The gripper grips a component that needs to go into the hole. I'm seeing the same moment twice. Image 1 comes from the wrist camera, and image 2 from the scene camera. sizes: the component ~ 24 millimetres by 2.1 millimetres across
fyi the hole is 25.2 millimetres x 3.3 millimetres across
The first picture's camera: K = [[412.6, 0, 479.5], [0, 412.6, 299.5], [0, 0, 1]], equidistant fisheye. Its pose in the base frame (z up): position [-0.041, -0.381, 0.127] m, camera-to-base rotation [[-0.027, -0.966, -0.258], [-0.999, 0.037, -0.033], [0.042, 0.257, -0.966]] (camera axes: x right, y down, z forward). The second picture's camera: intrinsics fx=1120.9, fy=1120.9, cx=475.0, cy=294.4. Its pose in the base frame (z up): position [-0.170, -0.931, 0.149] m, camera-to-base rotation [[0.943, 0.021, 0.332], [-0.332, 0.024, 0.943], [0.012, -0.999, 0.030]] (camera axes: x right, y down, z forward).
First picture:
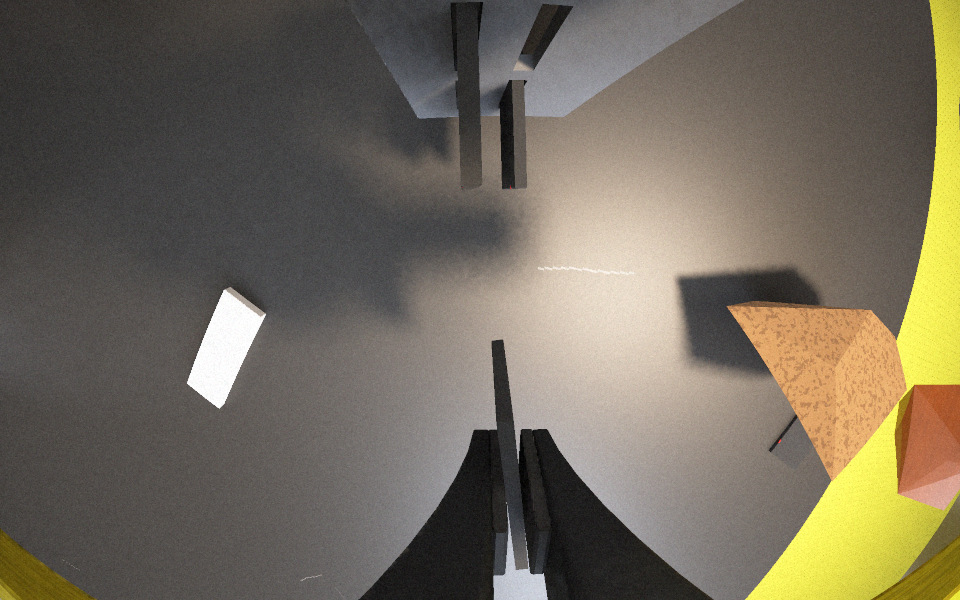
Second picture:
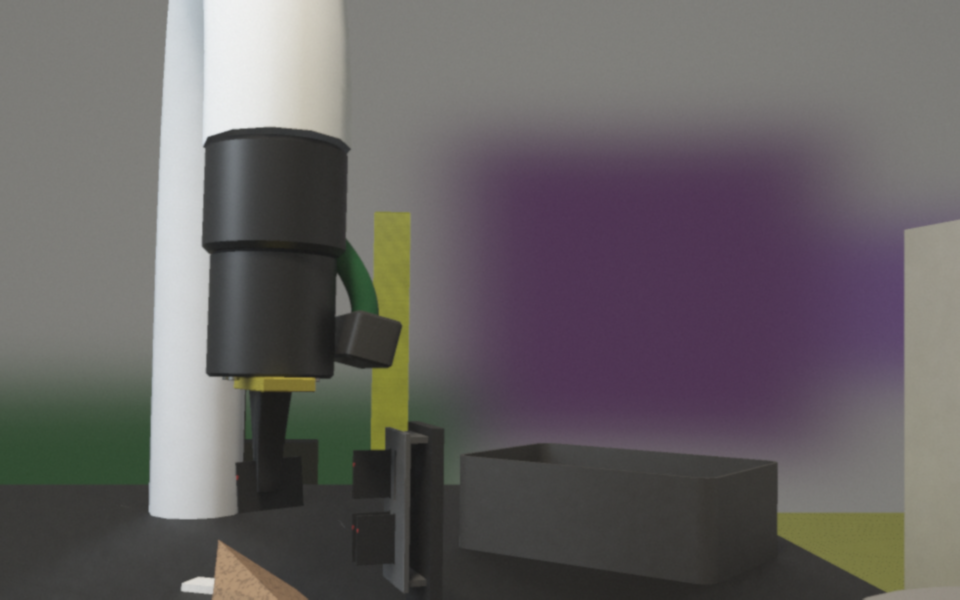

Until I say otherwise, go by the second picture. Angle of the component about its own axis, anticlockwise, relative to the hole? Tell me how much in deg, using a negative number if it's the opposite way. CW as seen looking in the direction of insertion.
+3
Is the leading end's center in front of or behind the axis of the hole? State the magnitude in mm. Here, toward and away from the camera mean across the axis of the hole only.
behind, 5.8 mm
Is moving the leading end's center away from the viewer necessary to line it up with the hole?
no
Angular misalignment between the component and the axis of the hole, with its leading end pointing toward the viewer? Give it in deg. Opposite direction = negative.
-5
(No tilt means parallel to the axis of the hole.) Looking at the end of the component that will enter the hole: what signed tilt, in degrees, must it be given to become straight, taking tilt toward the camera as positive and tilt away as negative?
5°
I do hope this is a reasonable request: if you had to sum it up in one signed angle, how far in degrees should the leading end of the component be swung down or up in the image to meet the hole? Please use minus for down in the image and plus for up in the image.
-4°
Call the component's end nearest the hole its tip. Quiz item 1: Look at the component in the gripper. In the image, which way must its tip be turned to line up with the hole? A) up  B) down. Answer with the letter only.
B
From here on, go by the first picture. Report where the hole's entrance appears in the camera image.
(537, 44)
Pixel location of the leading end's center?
(500, 372)
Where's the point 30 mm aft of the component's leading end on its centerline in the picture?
(516, 512)
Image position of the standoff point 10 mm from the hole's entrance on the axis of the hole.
(540, 116)
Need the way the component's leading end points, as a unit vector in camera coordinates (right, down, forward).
[-0.12, -0.94, -0.31]
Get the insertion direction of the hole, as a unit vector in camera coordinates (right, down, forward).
[-0.03, -0.97, -0.26]
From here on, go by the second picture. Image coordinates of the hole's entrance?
(395, 475)
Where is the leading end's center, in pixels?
(302, 480)
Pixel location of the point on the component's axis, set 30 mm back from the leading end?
(240, 487)
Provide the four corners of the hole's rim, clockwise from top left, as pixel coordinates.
(394, 449), (396, 450), (395, 501), (393, 500)
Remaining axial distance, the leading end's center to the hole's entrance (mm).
45.3 mm
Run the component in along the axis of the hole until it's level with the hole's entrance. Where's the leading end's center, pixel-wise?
(392, 477)
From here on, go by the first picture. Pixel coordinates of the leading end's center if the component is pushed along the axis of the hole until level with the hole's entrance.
(493, 47)
